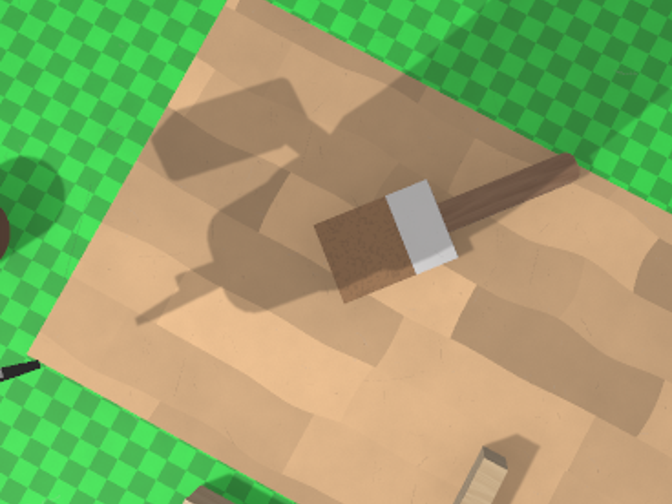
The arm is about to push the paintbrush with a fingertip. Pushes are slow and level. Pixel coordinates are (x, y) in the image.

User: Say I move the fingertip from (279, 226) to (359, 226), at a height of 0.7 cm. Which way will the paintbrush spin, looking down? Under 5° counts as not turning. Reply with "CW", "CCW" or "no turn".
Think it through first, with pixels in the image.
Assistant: In the image, it goes mostly right.
The center of mass is at (430, 223).
The push's line passes through the center of mass.
Pushing right, through the center of mass, slides it with almost no turn.
Answer: no turn
